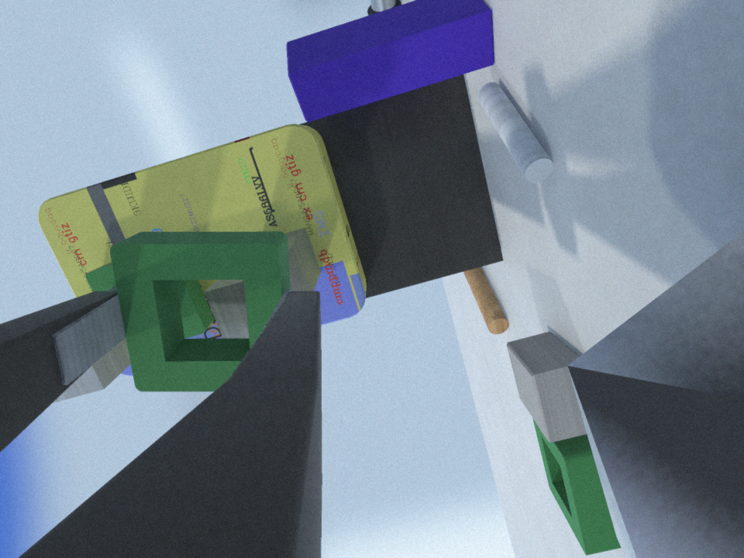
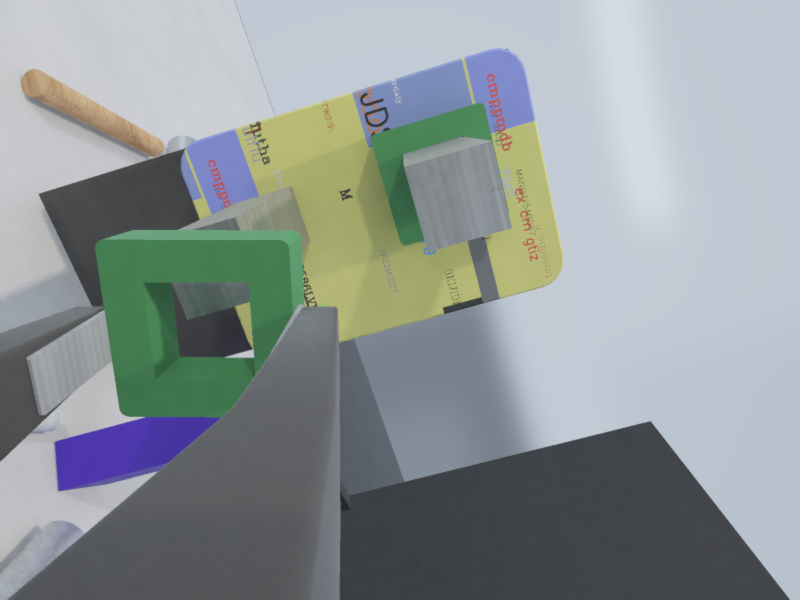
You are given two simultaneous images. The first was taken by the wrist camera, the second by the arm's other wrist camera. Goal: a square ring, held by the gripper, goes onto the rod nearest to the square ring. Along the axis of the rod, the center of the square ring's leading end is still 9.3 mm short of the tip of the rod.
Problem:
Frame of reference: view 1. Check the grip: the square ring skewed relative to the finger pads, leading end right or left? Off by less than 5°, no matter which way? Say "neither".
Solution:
neither
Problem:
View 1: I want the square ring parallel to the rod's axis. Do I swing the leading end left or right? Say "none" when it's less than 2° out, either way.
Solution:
none
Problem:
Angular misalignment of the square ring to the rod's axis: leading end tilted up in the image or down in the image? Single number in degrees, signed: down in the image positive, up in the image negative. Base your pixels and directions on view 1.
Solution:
-2
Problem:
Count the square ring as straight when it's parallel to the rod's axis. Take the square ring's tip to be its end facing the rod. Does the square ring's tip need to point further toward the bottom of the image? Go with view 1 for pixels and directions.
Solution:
Yes
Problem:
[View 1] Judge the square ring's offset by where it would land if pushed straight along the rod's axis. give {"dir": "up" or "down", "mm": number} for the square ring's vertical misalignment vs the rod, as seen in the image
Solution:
{"dir": "up", "mm": 6.9}
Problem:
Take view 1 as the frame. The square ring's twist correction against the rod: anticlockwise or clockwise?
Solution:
The twist correction is anticlockwise.
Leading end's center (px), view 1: (219, 302)
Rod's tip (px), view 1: (250, 315)
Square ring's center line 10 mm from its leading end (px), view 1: (205, 318)
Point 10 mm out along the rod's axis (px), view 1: (240, 330)
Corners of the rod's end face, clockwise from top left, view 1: (203, 292), (271, 273), (295, 337), (230, 355)
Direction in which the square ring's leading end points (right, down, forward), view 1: [-0.01, -0.33, 0.95]
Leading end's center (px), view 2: (221, 313)
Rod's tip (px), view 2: (210, 269)
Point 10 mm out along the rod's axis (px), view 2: (194, 282)
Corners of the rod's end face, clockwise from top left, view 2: (153, 241), (235, 217), (265, 297), (187, 319)
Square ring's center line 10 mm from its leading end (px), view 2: (204, 329)
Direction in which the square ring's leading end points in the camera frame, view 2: [0.01, -0.27, 0.96]
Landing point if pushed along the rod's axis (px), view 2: (234, 300)
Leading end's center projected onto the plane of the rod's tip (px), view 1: (230, 290)
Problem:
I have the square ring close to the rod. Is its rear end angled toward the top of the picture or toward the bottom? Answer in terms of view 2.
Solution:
Top
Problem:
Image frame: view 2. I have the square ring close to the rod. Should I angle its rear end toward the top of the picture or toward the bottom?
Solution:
Bottom
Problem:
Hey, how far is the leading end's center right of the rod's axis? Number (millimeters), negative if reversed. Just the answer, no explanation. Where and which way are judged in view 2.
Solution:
4.5
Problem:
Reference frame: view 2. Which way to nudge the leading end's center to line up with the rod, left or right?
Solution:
Left
